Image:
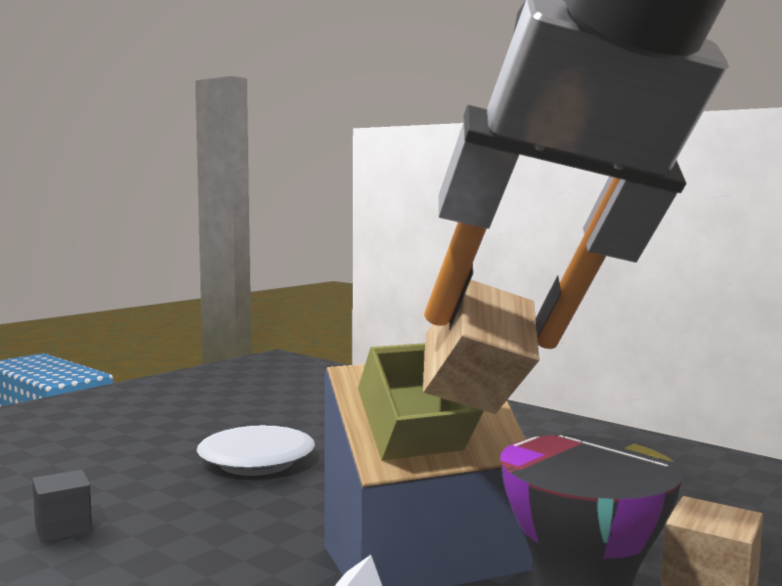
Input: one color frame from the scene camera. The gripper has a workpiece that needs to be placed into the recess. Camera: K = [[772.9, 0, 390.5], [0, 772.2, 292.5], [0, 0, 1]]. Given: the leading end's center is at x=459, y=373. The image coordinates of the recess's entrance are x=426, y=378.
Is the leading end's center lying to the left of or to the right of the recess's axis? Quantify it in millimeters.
15 mm right
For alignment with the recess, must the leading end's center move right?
no
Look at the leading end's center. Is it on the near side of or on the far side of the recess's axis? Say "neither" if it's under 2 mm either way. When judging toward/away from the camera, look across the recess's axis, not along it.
far side
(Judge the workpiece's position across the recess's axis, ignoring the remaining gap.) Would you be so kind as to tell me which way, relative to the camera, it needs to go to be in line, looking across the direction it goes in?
Toward the camera
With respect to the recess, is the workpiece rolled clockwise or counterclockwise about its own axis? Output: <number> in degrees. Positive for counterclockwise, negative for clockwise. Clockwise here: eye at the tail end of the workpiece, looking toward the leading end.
-20
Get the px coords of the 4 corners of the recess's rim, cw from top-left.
x=378, y=351, x=449, y=345, x=476, y=406, x=400, y=414
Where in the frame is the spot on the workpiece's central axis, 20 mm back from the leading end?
x=475, y=351
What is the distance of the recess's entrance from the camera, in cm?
41.9 cm
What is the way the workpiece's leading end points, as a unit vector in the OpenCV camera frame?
[-0.36, 0.65, 0.67]
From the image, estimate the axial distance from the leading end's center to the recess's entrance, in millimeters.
4
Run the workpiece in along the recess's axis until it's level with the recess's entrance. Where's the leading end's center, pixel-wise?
x=457, y=378
